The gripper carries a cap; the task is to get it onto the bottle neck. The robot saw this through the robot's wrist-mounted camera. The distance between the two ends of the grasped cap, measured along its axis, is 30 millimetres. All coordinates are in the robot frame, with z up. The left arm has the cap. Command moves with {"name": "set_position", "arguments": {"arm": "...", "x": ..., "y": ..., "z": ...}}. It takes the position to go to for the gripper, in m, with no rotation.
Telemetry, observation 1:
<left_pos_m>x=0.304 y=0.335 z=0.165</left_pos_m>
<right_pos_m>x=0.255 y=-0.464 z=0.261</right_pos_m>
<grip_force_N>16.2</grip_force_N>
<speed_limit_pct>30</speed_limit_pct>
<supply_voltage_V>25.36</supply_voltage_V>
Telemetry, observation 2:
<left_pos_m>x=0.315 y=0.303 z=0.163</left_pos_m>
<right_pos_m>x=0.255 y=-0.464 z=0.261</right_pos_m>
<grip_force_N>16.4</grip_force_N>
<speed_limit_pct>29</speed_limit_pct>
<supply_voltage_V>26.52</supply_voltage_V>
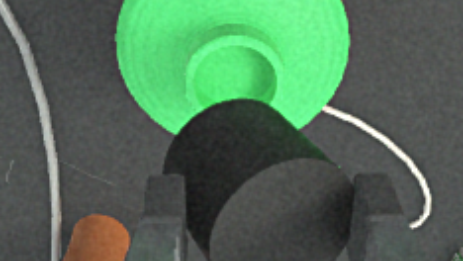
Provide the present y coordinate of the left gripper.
0.303 m
